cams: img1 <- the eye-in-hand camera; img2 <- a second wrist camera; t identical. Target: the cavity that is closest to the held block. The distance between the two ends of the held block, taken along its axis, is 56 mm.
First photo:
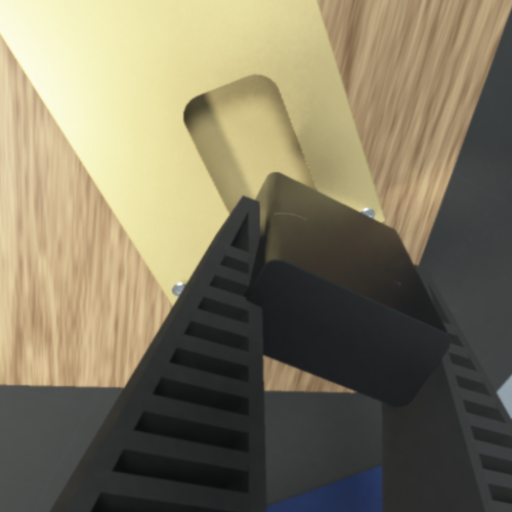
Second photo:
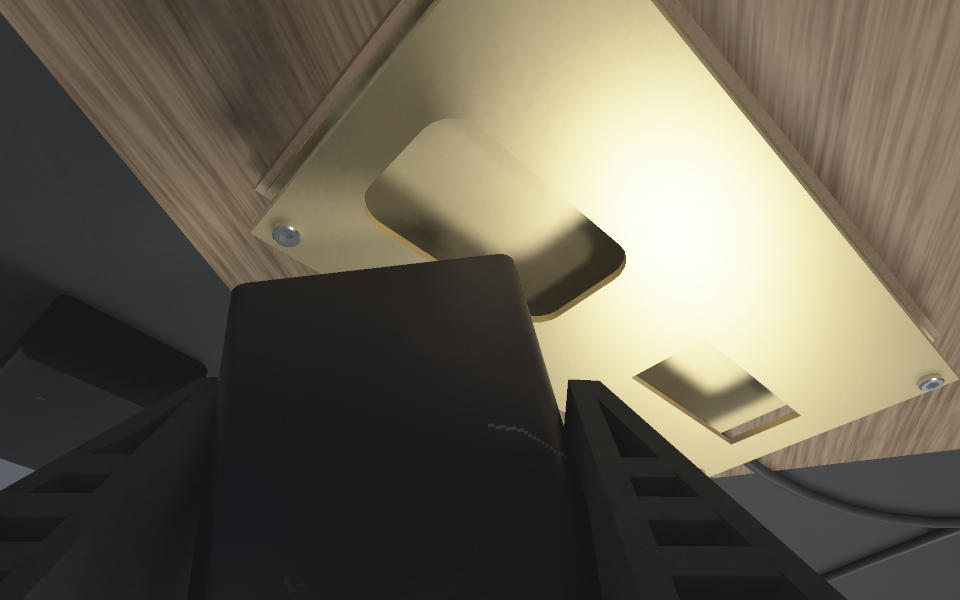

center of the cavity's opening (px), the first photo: (256, 164)
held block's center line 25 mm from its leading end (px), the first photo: (329, 270)
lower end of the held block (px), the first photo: (321, 231)
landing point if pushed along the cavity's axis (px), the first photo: (307, 197)
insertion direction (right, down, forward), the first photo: [-0.23, -0.54, 0.81]
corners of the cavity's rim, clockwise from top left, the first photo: (174, 104), (270, 66), (326, 214), (244, 247)
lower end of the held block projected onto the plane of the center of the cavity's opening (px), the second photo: (397, 222)
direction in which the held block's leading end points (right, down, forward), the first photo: [-0.10, -0.44, 0.89]

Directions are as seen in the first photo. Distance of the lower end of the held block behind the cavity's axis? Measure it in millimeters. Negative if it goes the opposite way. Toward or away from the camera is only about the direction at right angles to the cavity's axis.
15.7

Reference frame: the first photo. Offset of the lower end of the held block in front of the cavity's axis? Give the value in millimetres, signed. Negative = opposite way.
-15.7
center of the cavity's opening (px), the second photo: (500, 236)

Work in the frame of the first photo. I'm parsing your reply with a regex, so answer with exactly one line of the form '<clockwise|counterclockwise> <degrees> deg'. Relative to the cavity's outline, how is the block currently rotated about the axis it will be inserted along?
counterclockwise 42.3 deg

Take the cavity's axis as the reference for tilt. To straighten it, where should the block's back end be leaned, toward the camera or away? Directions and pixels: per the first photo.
It should be leaned away from the camera.

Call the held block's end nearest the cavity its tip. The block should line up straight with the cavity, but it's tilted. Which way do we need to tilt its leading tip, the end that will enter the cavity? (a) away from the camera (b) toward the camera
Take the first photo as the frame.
b
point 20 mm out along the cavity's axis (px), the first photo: (265, 193)
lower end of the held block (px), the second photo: (383, 311)
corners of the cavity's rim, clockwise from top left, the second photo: (449, 101), (640, 262), (536, 331), (348, 208)

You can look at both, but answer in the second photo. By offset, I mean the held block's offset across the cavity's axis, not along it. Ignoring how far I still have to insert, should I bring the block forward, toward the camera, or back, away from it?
I should bring it back.
